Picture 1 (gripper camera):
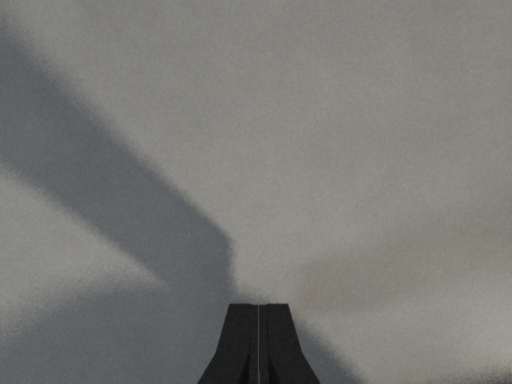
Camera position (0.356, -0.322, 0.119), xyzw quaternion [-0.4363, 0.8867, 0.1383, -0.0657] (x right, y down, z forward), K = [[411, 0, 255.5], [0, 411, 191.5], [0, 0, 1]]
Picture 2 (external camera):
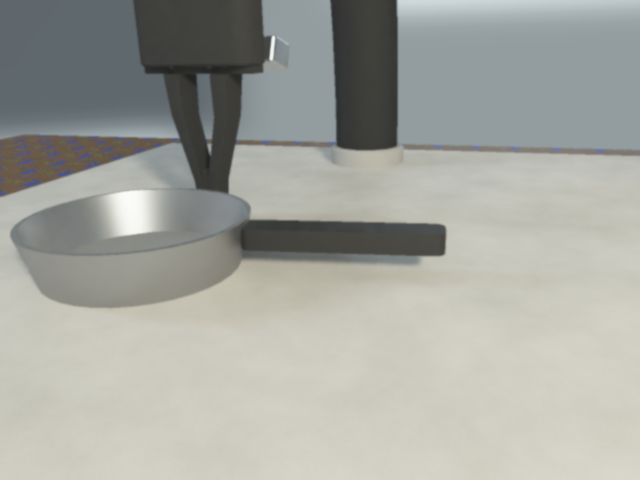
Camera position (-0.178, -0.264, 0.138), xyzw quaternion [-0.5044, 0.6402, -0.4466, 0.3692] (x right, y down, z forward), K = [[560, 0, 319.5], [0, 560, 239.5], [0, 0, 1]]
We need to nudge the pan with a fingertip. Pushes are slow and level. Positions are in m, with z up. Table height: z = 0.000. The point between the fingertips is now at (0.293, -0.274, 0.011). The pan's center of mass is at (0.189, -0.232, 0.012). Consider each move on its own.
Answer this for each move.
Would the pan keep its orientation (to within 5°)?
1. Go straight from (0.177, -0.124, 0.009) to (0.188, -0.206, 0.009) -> Yes.
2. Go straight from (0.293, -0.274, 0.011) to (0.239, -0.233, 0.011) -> No.
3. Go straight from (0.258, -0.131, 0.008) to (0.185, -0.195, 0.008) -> No.
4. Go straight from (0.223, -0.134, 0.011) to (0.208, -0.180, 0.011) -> Yes.
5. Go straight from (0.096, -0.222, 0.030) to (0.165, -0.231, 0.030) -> Yes.
